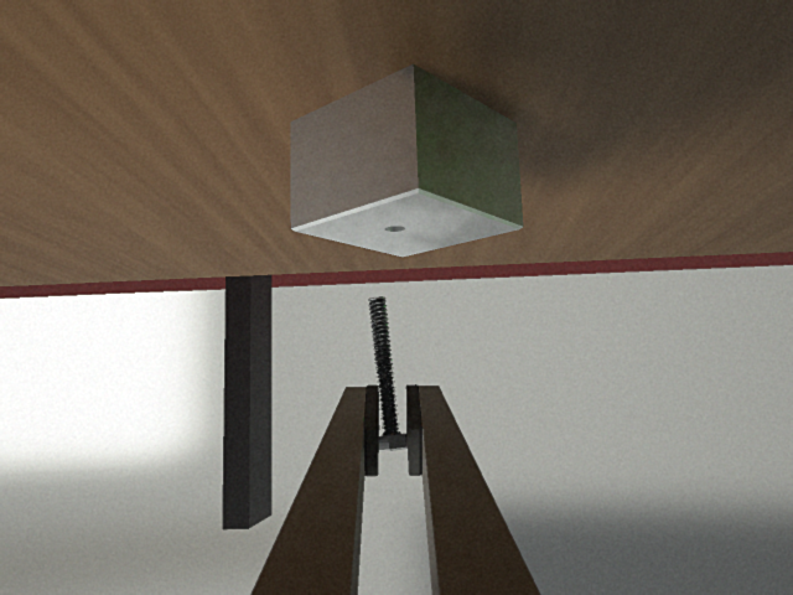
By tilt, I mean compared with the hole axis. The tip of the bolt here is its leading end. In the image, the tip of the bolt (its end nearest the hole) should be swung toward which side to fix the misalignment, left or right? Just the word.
right
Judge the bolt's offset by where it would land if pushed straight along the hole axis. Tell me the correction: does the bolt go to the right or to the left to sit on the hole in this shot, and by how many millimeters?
To the right, 4.3 millimeters
